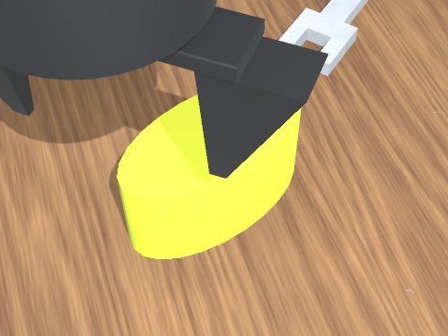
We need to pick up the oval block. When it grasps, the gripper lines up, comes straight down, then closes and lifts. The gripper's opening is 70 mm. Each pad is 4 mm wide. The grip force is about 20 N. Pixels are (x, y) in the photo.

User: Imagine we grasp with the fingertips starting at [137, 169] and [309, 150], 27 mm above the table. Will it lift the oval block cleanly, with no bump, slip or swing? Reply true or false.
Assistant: false
